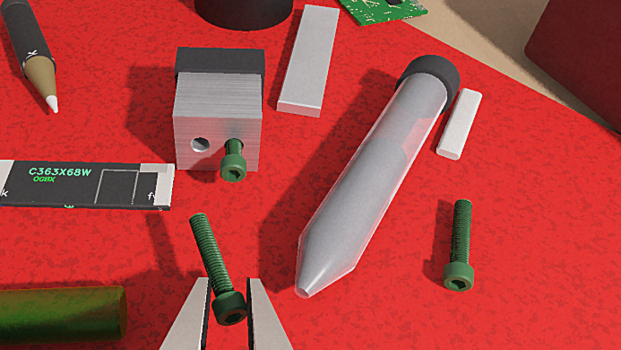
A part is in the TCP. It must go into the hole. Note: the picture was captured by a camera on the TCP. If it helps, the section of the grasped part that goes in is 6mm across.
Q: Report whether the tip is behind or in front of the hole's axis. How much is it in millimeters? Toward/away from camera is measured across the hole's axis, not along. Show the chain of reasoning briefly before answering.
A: Tip at [197, 218], hole at [200, 144]
Gap along the axis ≈ 38.9 mm
Pushed straight in, it lands at [204, 134]
Its miss has a component of 11.0 px toward the viewer
Scale that way ≈ 2.03 px/mm
Offset = 11.0 / 2.03 = 5.4 mm
Answer: In front, 5.4 mm

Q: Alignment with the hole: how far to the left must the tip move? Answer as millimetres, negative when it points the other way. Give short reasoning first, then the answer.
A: Tip at [197, 218], hole at [200, 144]
Gap along the axis ≈ 38.9 mm
Pushed straight in, it lands at [204, 134]
Its miss has a component of 3.3 px to the right
Scale that way ≈ 2.76 px/mm
Offset = 3.3 / 2.76 = 1.2 mm
Answer: 1.2

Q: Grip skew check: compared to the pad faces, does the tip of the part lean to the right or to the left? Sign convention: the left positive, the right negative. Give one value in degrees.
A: 19
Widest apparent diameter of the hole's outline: 18 px
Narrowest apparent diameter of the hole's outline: 13 px
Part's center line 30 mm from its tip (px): [226, 299]
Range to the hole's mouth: 19.1 cm
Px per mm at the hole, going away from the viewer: 2.0
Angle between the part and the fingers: 38°
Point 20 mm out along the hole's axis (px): [196, 185]
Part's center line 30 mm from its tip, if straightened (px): [191, 304]
